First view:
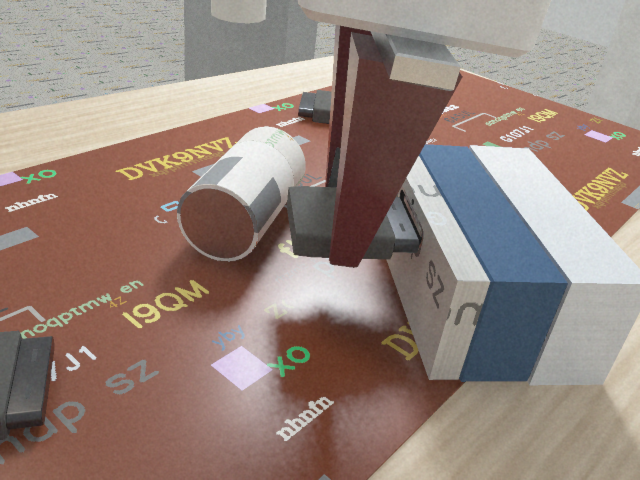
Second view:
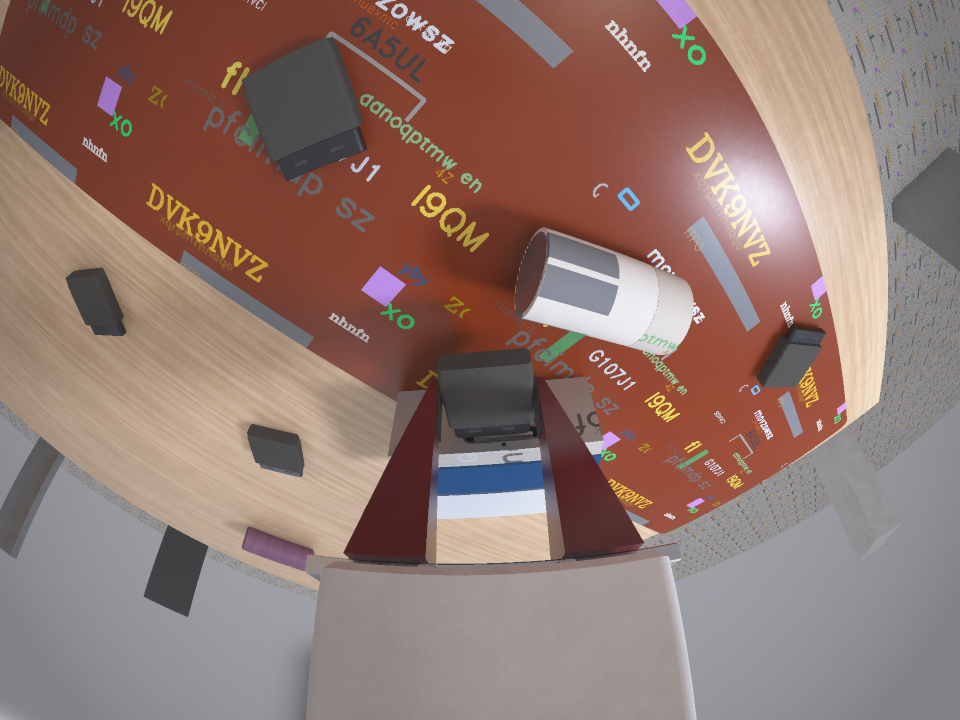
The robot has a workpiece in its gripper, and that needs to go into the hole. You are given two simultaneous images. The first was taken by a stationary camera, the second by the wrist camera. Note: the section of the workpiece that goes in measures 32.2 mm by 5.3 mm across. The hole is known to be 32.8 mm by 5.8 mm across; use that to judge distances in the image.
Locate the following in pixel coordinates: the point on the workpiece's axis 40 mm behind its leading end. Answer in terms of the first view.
(295, 219)
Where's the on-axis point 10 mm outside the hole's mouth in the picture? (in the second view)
(501, 419)
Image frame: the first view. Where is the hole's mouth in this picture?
(410, 215)
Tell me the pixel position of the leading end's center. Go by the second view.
(492, 431)
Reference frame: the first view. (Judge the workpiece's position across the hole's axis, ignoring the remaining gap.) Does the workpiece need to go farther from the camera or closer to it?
Farther from the camera, by 3.6 mm.
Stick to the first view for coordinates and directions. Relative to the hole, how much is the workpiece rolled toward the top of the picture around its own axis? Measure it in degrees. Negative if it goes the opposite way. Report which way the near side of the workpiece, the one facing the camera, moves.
0
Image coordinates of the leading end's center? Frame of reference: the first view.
(407, 223)
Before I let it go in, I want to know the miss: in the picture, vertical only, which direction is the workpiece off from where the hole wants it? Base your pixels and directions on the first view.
Down
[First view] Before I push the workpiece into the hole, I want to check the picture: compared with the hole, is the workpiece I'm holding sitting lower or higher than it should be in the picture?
lower
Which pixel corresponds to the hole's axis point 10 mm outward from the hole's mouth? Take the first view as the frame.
(383, 214)
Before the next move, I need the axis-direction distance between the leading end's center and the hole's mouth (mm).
1.9 mm
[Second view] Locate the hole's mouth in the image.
(503, 434)
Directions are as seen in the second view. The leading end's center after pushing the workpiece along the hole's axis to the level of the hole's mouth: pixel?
(492, 433)
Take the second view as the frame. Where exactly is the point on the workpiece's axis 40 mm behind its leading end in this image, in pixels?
(484, 362)
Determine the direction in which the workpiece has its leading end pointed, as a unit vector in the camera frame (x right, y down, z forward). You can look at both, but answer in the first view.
[0.99, 0.03, 0.16]
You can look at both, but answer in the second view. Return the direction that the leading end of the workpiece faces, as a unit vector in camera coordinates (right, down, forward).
[0.10, 0.76, 0.64]
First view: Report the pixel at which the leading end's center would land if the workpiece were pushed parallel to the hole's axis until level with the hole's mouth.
(412, 223)
